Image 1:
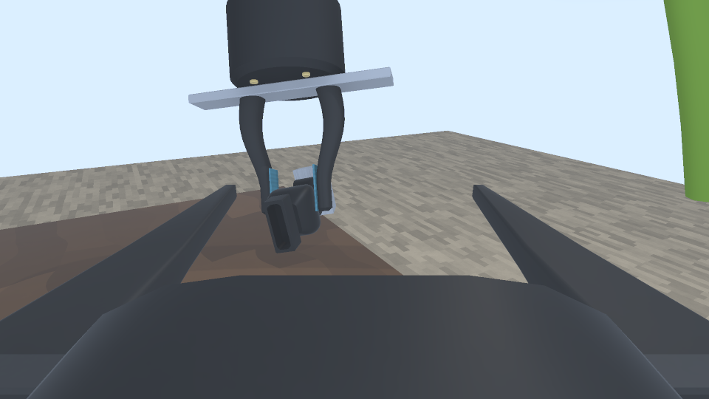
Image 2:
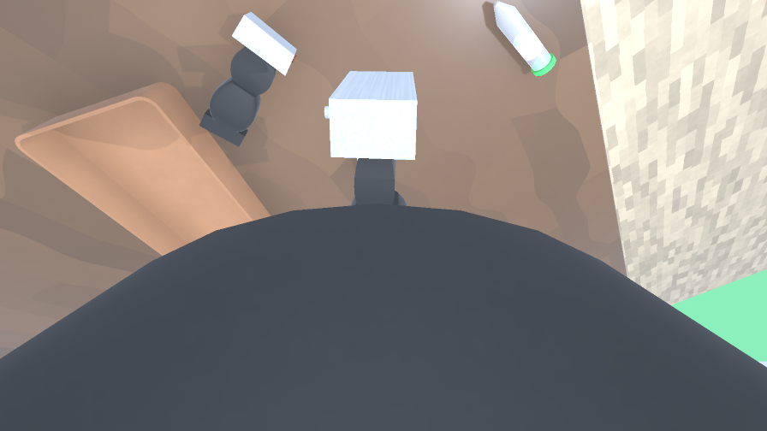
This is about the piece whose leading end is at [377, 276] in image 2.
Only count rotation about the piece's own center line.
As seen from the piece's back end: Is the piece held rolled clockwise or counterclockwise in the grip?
clockwise
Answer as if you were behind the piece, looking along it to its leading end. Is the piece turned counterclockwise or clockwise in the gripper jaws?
clockwise
